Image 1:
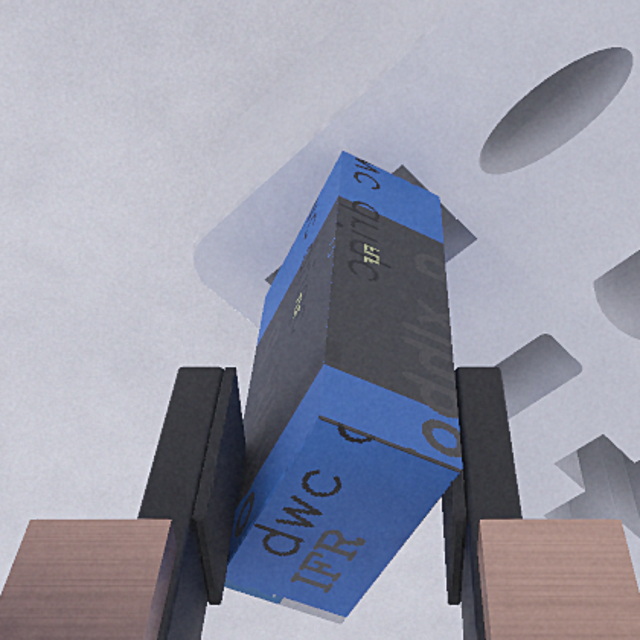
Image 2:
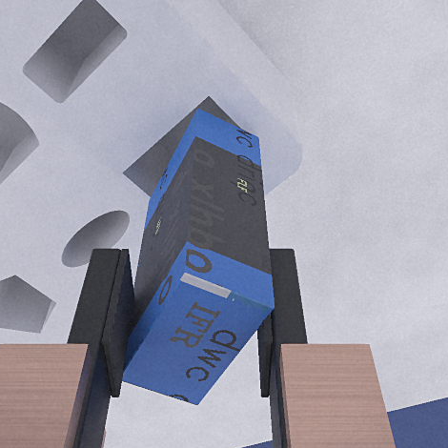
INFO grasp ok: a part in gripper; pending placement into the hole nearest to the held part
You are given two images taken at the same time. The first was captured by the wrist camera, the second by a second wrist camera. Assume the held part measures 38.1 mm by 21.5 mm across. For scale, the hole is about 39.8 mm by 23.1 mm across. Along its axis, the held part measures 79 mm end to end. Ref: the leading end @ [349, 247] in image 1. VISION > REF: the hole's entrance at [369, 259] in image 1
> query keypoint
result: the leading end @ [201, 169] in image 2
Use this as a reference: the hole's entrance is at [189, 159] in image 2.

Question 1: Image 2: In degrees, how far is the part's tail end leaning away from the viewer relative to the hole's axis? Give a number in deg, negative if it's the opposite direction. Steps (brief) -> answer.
If it were straight, the part would be seen about 30° from end-on
It's seen about 31° from end-on
Its tail end leans 31 - 30 = 1° away from the viewer, so its leading end points toward the viewer
So: 1

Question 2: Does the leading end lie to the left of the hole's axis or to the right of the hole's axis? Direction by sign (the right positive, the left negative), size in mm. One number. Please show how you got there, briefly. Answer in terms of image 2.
Leading end at [201, 169], hole at [189, 159]
Gap along the axis ≈ 0.5 mm
Pushed straight in, it lands at [201, 168]
Its miss has a component of 13.5 px to the right
Scale that way ≈ 3.05 px/mm
Offset = 13.5 / 3.05 = 4.4 mm
So: 4.4

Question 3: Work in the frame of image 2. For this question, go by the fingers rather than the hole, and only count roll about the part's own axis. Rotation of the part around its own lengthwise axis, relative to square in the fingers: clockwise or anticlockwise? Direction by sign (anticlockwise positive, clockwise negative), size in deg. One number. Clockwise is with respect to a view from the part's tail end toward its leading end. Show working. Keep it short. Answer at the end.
Across its leading end, its midline runs from [172, 156] to [230, 182]
Square in the fingers, that would run from [169, 169] to [234, 169]
So it's rolled about 28° clockwise
So: -28

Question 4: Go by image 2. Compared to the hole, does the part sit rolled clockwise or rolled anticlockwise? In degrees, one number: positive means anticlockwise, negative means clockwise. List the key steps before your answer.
Across its leading end, its midline runs from [172, 156] to [230, 182]
Matched to the hole, that would run from [178, 148] to [224, 189]
So it's rolled about 20° anticlockwise
So: 20

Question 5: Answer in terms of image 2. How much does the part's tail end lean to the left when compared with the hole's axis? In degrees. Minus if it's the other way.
0

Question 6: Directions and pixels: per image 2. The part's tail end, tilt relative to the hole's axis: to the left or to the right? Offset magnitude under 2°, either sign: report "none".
none

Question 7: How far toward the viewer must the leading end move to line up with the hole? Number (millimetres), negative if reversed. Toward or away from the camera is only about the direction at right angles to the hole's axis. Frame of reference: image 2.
2.9

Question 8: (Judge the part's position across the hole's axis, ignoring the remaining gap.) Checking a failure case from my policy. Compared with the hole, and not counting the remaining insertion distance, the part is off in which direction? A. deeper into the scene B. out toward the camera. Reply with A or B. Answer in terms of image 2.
A
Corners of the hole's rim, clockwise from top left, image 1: [264, 279], [402, 164], [477, 239], [340, 343]
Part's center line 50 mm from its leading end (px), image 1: [339, 402]
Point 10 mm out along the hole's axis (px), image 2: [187, 175]
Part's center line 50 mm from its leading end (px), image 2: [196, 266]
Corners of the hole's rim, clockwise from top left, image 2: [122, 173], [208, 95], [258, 146], [172, 215]
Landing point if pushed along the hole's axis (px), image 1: [349, 246]
